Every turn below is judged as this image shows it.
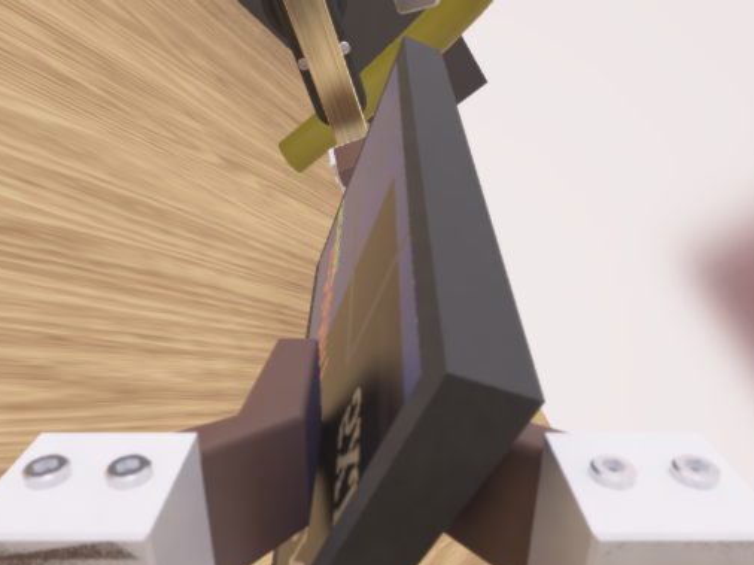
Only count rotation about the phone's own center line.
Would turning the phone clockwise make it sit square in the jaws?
No
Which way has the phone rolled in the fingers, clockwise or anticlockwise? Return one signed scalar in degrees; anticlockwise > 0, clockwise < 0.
-21
